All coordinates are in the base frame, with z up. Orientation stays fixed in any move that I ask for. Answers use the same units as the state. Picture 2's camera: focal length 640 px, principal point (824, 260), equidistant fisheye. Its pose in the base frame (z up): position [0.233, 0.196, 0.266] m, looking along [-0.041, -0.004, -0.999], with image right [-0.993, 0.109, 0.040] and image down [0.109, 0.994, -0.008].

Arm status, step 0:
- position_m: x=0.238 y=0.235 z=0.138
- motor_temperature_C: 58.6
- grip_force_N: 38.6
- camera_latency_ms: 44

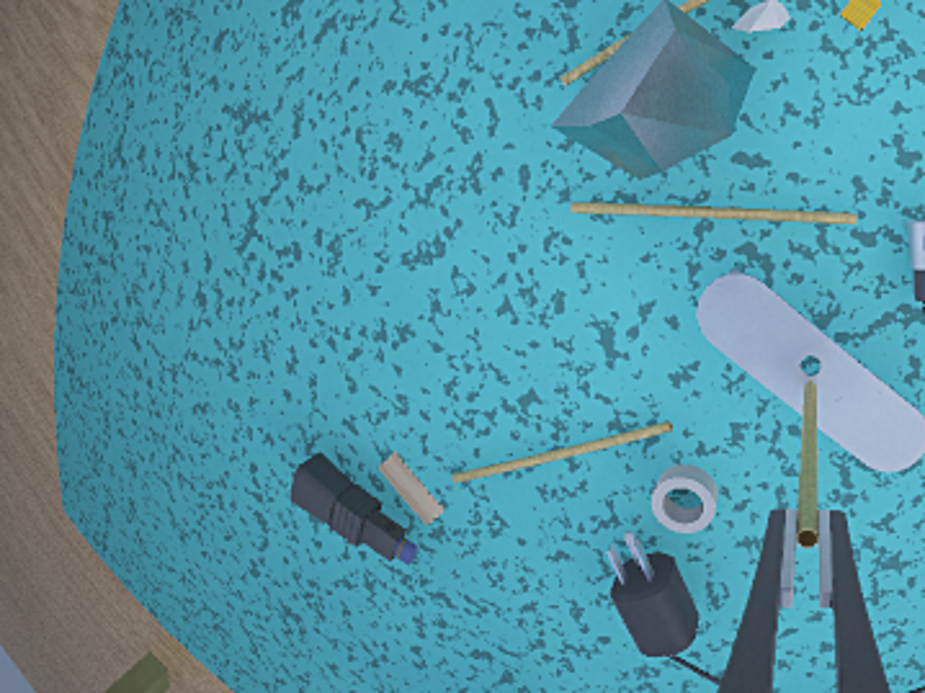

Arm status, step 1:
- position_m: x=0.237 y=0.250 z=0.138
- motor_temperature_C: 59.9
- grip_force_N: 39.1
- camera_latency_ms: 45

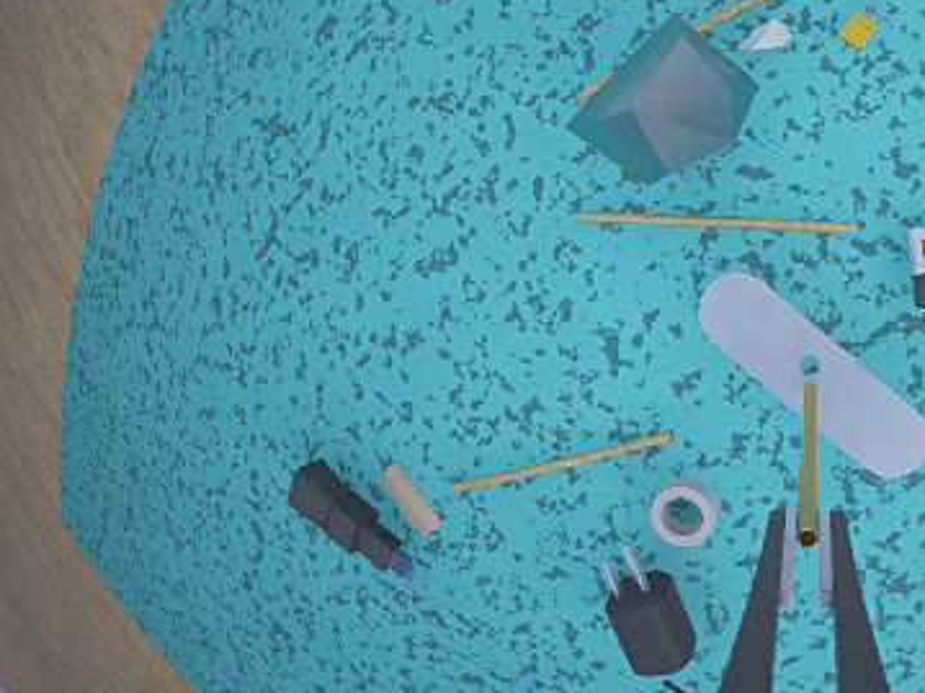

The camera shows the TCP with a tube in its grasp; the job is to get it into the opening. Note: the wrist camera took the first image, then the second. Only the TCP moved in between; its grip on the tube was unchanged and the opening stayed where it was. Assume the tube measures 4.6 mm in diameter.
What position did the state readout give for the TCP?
x=0.237 y=0.250 z=0.138
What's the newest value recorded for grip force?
39.1 N
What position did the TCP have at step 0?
x=0.238 y=0.235 z=0.138
